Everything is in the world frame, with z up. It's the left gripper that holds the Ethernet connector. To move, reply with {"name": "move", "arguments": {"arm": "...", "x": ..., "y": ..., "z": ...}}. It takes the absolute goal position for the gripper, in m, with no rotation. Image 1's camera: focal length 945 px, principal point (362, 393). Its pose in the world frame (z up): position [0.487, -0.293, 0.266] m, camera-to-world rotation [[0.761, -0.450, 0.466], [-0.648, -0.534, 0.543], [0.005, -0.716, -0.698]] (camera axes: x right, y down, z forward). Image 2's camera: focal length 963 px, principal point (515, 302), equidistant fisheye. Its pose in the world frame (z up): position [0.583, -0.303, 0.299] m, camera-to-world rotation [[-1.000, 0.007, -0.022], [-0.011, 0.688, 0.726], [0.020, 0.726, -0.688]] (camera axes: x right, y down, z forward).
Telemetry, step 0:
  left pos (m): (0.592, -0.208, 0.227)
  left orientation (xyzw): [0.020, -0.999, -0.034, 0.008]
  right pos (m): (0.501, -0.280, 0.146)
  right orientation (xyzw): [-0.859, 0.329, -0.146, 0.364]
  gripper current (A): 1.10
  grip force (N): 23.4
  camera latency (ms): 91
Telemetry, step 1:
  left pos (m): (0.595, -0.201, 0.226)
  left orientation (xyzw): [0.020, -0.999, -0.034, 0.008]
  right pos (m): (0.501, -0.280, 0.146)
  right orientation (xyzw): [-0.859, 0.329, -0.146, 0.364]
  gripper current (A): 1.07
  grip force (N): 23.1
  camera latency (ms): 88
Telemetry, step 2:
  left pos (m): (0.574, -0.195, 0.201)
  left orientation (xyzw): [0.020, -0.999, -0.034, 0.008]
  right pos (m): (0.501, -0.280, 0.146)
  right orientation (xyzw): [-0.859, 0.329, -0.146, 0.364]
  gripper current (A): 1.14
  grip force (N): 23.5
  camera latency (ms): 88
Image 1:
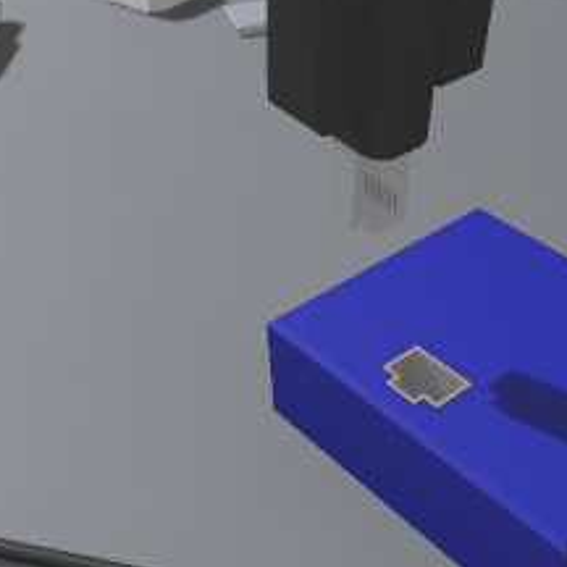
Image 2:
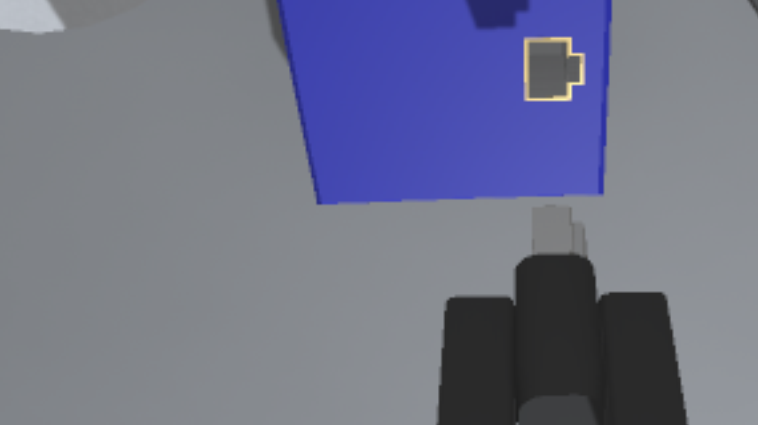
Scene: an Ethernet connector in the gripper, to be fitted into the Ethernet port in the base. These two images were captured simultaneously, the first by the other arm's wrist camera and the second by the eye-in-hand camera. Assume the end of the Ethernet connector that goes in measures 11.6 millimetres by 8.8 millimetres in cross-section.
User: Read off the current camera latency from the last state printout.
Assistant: 88 ms

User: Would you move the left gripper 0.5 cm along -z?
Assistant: {"name": "move", "arguments": {"arm": "left", "x": 0.574, "y": -0.195, "z": 0.196}}

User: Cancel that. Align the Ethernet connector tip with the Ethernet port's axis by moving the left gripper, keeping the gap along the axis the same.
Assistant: {"name": "move", "arguments": {"arm": "left", "x": 0.574, "y": -0.212, "z": 0.201}}
